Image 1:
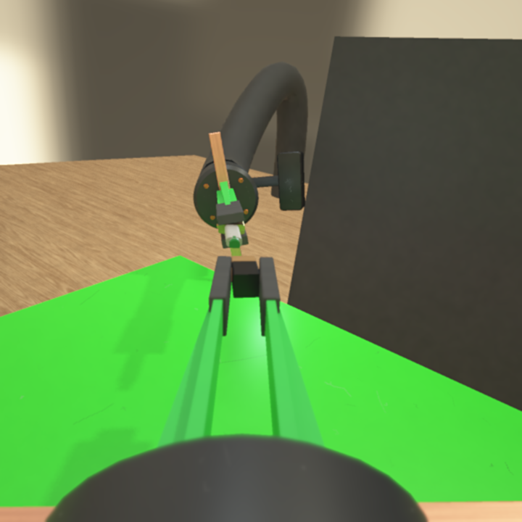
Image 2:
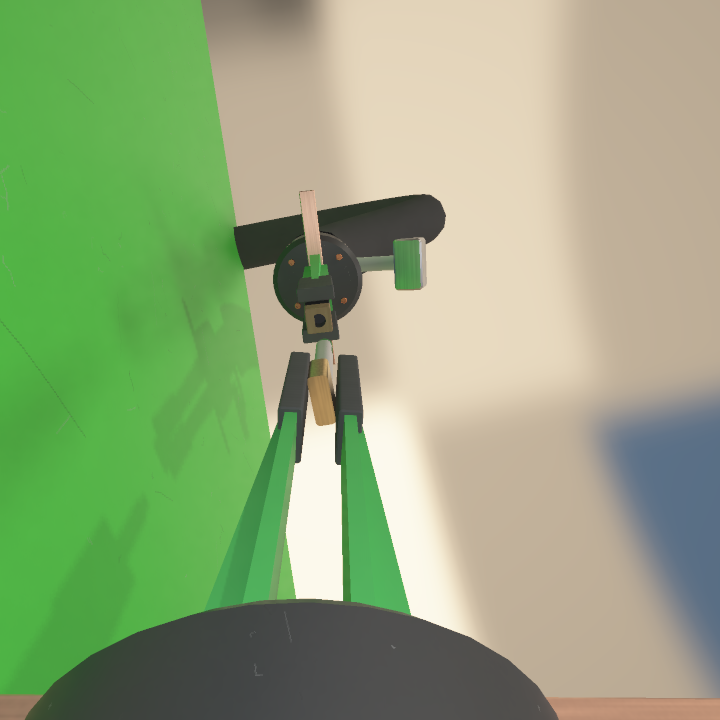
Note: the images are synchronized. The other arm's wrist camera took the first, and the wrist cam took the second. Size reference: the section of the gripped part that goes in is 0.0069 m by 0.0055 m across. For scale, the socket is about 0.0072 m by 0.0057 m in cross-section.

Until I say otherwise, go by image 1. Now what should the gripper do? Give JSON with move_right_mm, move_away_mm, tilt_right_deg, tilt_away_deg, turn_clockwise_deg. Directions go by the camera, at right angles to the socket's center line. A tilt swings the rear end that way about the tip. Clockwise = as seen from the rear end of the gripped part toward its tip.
{"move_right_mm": 2.4, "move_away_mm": 2.5, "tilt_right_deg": 0, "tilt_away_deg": -3, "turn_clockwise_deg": 3}
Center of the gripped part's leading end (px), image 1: (234, 245)
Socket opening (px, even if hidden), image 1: (242, 266)
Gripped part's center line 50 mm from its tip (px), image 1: (230, 225)
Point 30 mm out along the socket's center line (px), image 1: (239, 247)
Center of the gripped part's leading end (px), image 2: (324, 345)
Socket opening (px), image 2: (318, 320)
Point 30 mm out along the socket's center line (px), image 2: (319, 340)
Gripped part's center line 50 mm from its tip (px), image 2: (322, 394)
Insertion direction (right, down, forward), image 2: [-0.09, -0.38, 0.92]
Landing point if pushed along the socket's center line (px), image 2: (323, 325)
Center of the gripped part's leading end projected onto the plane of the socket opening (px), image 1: (237, 263)
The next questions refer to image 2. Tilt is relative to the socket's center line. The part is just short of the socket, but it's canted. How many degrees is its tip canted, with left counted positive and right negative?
-3°
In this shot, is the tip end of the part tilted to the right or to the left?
It's tilted to the right.
